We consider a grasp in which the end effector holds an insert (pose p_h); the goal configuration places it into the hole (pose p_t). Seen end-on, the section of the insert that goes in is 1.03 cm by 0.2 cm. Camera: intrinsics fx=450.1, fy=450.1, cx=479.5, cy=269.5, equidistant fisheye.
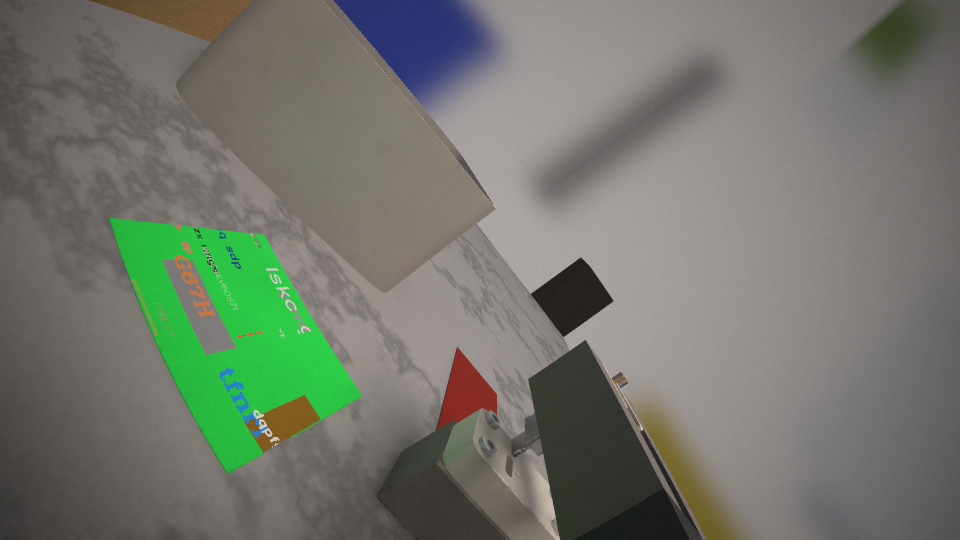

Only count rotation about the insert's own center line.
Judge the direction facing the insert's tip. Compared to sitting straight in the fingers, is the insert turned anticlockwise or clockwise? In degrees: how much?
anticlockwise, 3.7 deg
